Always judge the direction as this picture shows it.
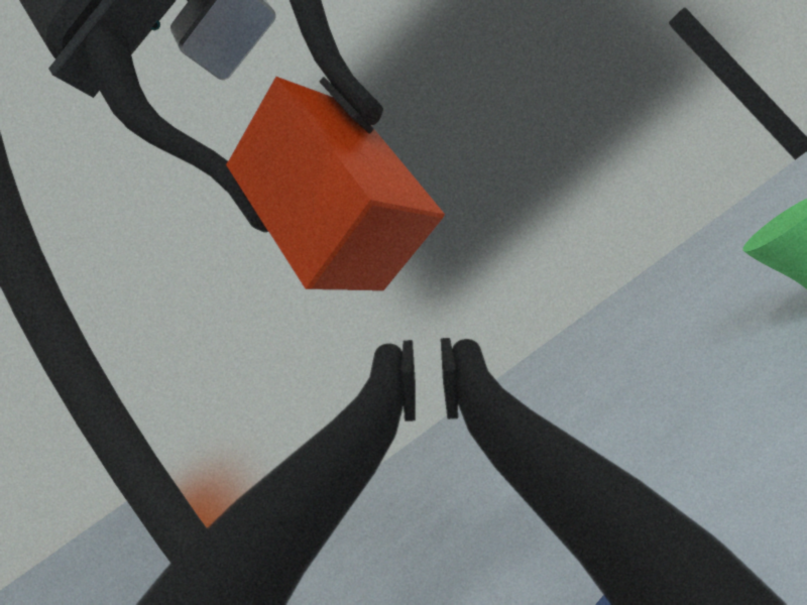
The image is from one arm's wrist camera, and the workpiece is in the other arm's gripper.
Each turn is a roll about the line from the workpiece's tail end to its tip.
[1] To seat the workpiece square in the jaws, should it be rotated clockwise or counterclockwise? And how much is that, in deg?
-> Clockwise, 17°
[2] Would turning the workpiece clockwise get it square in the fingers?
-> Yes
